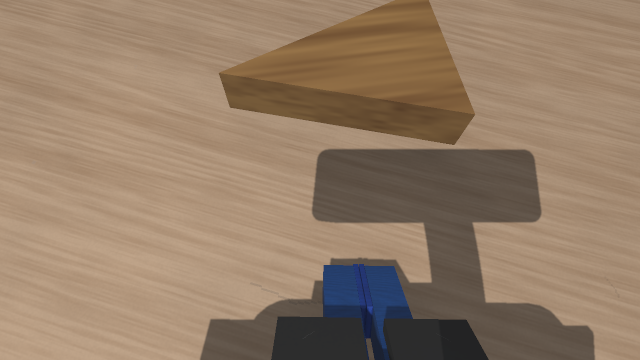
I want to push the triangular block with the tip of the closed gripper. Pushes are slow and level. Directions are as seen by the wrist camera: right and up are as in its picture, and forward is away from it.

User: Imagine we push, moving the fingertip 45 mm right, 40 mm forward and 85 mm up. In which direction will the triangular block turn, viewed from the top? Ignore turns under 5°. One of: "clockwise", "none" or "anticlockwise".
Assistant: anticlockwise
